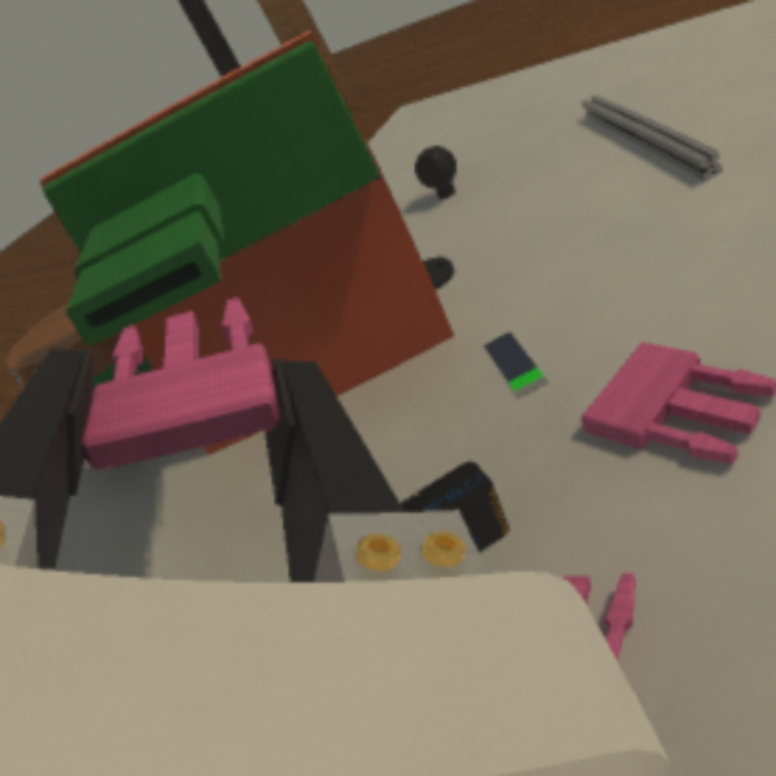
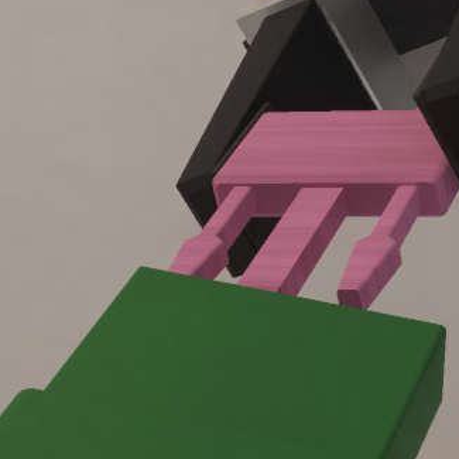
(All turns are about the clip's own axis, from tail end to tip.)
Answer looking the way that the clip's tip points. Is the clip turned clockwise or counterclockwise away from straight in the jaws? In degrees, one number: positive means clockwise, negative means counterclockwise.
-20
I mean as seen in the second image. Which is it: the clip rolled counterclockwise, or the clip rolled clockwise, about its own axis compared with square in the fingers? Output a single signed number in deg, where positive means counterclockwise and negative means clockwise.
-20
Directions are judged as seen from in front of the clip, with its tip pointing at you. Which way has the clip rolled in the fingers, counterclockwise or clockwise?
clockwise
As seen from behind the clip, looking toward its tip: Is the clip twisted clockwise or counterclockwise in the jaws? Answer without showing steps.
counterclockwise
